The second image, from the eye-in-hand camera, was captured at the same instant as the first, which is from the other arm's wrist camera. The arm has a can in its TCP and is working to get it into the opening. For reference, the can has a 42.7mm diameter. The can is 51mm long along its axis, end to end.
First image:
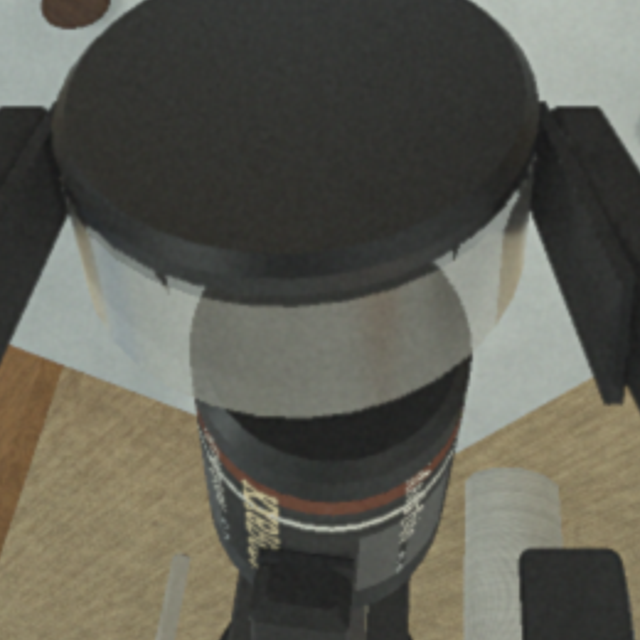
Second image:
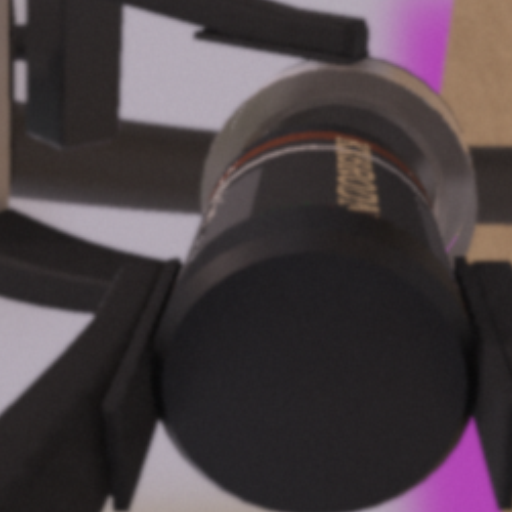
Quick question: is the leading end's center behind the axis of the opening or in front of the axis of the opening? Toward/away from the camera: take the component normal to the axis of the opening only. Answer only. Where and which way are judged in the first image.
In front
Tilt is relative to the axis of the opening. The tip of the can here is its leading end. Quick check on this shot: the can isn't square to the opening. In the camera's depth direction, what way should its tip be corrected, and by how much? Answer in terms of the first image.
Away from the camera, 7°
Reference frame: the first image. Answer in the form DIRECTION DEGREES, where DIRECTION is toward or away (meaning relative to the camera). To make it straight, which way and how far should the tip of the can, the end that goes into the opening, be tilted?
away 7
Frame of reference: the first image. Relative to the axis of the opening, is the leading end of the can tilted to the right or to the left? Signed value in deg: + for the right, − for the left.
3
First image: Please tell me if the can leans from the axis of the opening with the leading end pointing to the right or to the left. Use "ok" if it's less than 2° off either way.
Right
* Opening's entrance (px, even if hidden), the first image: [304, 216]
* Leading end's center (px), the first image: [330, 328]
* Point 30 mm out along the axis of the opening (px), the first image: [314, 353]
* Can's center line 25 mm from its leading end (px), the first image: [328, 410]
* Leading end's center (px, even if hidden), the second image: [319, 228]
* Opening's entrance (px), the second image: [336, 205]
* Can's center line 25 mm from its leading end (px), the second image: [317, 291]
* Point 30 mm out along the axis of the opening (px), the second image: [319, 257]
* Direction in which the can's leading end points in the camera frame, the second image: [0.00, -0.28, 0.96]
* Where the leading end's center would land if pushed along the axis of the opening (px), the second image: [332, 192]
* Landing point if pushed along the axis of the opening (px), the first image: [324, 221]
